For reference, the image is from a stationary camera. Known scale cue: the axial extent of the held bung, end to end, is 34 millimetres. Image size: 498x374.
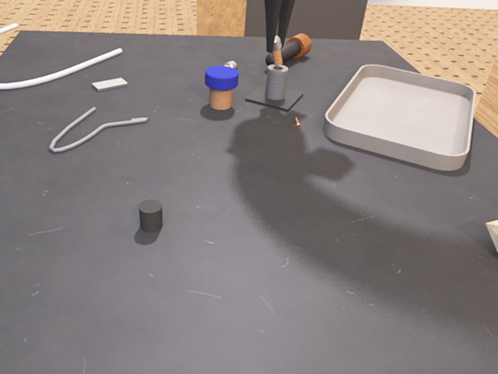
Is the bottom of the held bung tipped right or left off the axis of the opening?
right
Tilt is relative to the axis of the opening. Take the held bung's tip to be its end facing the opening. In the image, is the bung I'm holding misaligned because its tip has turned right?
Yes
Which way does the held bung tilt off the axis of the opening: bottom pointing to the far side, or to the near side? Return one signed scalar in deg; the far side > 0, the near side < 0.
11
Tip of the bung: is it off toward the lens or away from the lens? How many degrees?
Away from the lens, 11°
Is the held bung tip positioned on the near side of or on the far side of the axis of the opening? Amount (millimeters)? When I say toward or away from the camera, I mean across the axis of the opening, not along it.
Hard to tell from this view: probably between 2.0 mm to the near side and 13.0 mm to the far side. I'd look again from closer, or from another side.
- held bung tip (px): [278, 63]
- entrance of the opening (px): [278, 68]
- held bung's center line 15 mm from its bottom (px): [276, 53]
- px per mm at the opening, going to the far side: 0.3
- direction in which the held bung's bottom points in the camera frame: [0.24, 0.70, 0.68]
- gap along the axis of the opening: 5.3 mm
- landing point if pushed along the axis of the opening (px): [278, 67]
